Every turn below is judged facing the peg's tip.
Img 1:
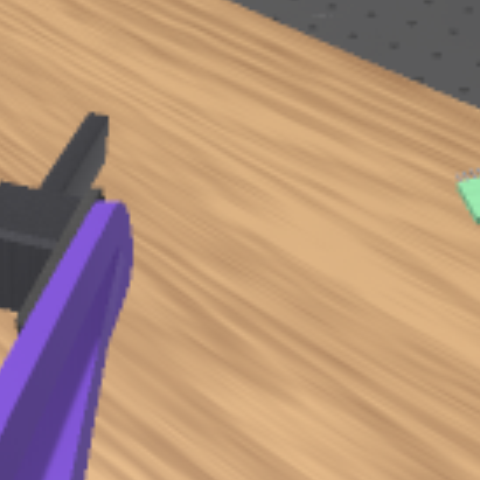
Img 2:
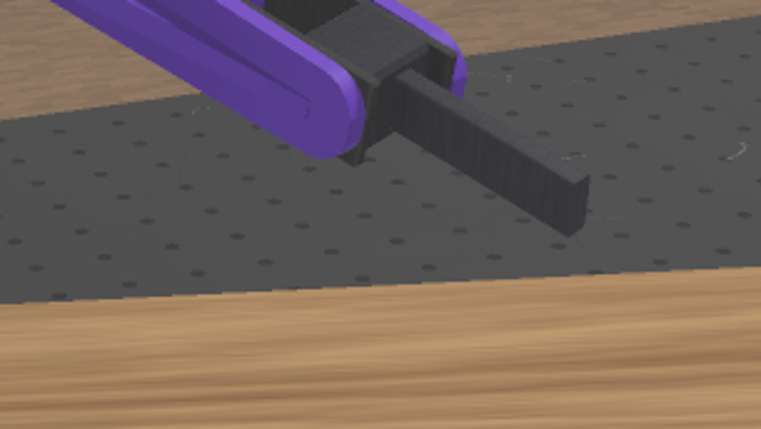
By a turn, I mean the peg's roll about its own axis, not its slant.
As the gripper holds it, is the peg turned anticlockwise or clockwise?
anticlockwise
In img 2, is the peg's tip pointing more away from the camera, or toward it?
toward
